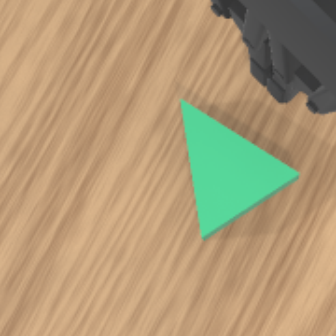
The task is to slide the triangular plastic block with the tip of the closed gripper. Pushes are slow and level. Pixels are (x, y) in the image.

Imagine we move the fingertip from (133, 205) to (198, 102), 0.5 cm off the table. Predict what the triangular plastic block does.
It slides, and turns clockwise by about 30° (seen from above).

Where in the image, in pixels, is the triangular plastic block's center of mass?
(227, 172)

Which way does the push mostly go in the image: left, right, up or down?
up
